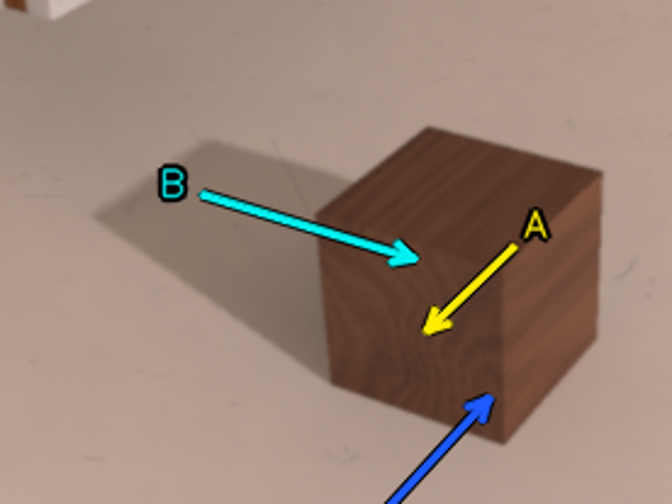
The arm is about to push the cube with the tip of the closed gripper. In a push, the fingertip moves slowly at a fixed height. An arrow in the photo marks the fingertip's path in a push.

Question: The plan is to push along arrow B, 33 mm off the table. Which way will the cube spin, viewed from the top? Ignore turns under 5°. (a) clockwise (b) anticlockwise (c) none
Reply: b
